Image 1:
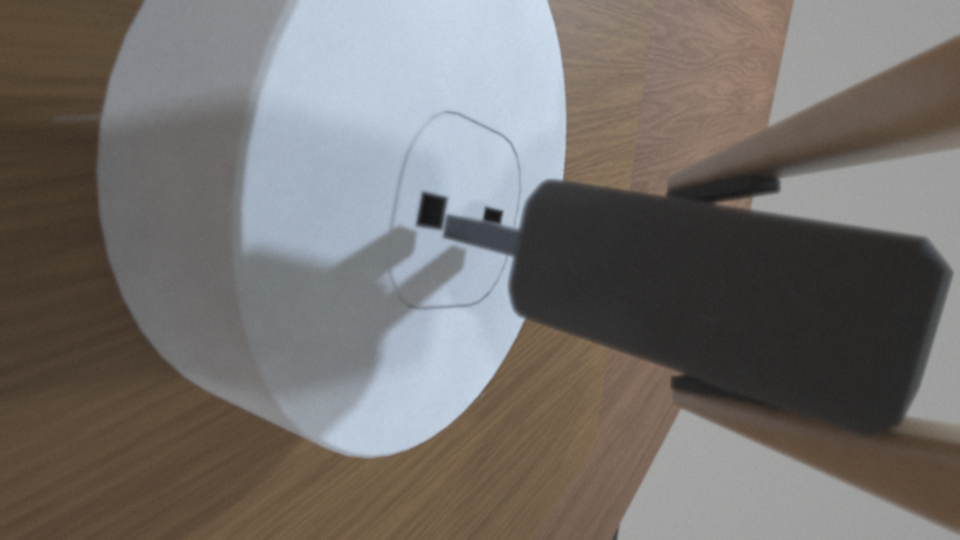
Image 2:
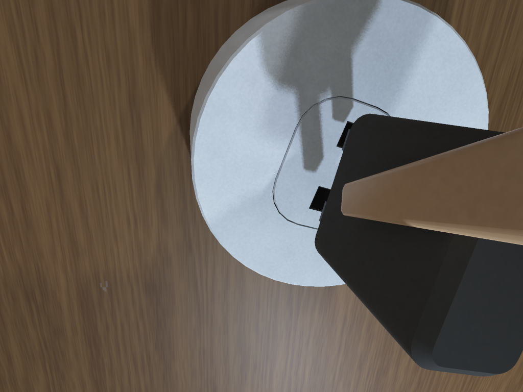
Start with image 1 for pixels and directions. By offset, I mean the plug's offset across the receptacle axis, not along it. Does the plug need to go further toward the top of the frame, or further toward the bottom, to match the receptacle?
Further toward the top
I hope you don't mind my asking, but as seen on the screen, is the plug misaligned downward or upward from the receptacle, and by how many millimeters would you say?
Downward, 1.5 mm
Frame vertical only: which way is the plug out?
Toward the bottom
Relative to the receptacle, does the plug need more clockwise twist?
Yes.
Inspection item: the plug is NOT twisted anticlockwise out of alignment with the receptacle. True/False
False
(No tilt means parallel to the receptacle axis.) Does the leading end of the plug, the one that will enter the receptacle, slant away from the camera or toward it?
away
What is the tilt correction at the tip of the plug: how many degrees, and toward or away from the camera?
11° toward the camera
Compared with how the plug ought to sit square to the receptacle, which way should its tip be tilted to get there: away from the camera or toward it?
Toward it
